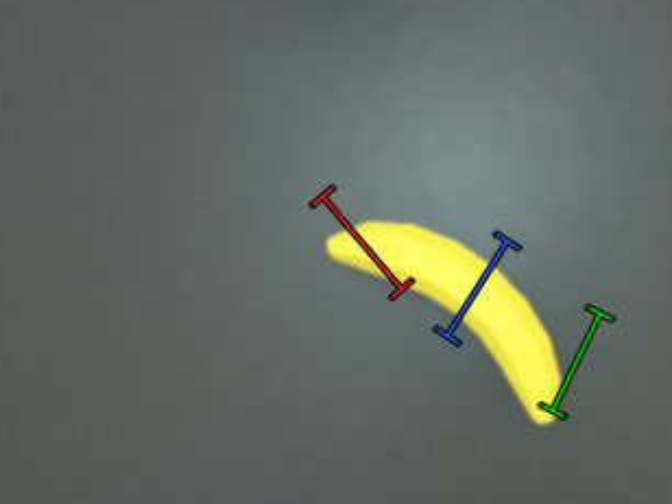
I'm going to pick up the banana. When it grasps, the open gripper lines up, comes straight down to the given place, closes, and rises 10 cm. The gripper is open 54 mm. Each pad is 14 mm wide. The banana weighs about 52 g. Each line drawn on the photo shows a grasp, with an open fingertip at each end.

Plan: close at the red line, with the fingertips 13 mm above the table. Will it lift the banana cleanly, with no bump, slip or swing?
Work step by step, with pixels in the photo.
Open fingertips: (322, 196) and (401, 289)
Way in: a finger hits the banana at (410, 279).
Answer: No.
